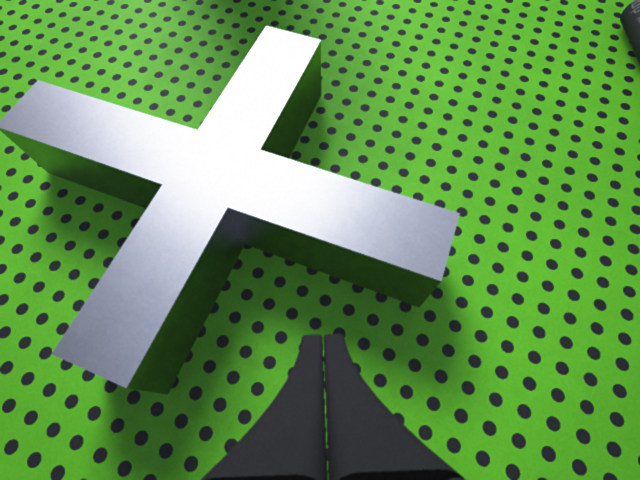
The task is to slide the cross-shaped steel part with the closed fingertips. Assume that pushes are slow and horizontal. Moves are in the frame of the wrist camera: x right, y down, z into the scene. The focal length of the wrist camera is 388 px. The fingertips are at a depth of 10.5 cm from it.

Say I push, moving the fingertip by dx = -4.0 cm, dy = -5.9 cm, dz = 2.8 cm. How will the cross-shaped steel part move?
It slides along with almost no turn.

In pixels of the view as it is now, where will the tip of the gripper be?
[205, 161]

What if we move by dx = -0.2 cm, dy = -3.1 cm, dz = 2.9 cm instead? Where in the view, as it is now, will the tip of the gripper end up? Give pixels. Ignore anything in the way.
[316, 242]

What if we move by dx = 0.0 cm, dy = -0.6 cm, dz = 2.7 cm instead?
[322, 315]

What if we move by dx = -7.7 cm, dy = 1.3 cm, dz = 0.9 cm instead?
[61, 392]

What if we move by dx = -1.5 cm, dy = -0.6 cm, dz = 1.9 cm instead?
[276, 320]

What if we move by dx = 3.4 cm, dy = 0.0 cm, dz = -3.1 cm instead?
[503, 405]
